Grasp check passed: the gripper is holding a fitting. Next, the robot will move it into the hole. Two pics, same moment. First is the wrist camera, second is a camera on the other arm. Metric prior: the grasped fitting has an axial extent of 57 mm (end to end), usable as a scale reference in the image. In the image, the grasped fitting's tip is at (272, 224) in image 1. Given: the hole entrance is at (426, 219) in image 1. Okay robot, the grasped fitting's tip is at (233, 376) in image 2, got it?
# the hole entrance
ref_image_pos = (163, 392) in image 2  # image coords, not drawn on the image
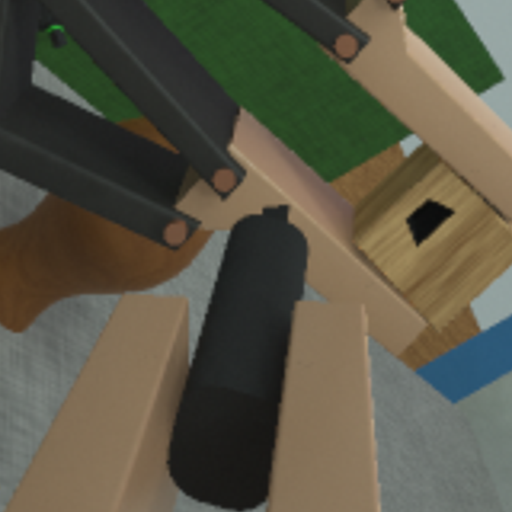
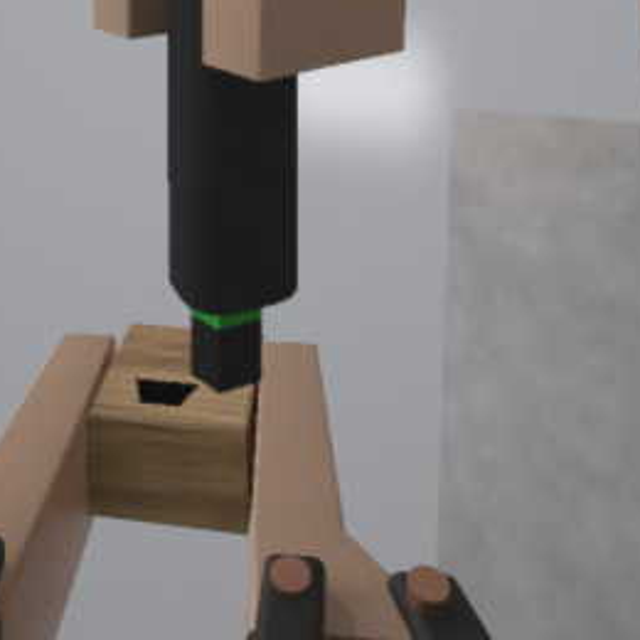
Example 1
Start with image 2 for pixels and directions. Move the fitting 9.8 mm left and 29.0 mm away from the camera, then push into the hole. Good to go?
Not yet. Turn the fitting 33.1° clockwise, as seen from its rear end. Then make that move, and guide it straight in.
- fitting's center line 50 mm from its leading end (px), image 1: (233, 409)
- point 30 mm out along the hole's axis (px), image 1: (437, 301)
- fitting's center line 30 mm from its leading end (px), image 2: (232, 135)
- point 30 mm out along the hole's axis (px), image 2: (160, 210)
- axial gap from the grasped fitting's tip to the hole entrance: 21.6 mm
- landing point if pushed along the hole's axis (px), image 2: (235, 548)
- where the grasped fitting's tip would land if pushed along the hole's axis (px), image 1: (282, 174)
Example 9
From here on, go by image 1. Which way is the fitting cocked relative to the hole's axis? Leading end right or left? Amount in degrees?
right, 0.4°
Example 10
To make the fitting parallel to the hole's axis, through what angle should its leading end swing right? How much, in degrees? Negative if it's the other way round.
-0.4
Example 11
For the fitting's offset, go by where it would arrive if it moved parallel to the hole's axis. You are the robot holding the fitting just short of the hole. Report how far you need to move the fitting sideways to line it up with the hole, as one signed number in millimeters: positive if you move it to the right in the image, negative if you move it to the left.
+29.7 mm
